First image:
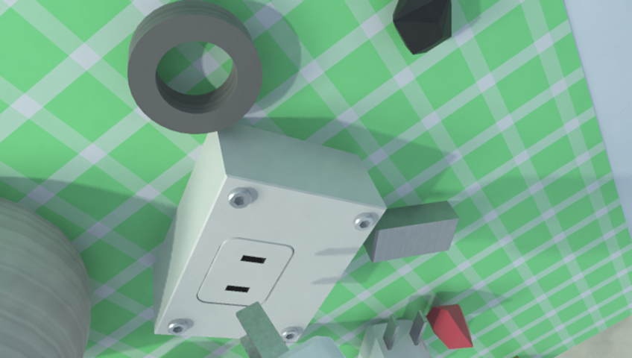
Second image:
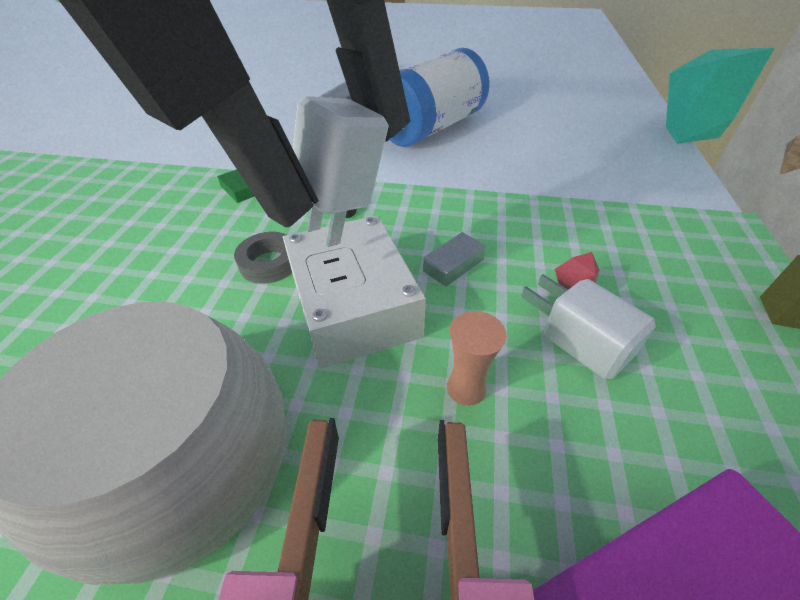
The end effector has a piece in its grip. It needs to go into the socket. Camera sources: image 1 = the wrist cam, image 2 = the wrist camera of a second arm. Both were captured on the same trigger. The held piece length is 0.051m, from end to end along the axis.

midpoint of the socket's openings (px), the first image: [245, 274]
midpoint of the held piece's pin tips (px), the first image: [248, 320]
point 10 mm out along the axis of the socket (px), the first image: [250, 302]
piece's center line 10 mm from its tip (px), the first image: [266, 351]
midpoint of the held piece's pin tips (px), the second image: [323, 237]
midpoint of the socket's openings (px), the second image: [335, 269]
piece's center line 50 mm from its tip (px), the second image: [344, 111]
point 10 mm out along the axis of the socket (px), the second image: [332, 252]
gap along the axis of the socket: 17.5 mm
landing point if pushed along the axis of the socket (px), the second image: [328, 269]
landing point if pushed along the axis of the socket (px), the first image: [238, 270]

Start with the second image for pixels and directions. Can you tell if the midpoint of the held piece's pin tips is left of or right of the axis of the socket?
left

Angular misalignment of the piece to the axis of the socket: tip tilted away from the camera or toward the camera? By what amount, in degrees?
toward, 7 degrees

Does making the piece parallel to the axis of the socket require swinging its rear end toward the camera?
yes

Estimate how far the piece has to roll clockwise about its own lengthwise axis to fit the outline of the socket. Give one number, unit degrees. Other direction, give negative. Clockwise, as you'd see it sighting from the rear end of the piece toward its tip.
27

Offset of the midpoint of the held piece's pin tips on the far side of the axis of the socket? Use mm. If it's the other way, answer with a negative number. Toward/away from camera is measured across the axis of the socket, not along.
1.0

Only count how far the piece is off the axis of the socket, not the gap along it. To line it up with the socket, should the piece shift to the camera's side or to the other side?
the camera's side

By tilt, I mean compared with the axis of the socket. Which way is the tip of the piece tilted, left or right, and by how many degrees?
Left, 17 degrees

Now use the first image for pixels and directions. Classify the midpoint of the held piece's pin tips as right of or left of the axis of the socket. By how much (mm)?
left, 1.6 mm

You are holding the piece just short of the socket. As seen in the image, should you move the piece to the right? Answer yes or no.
Yes
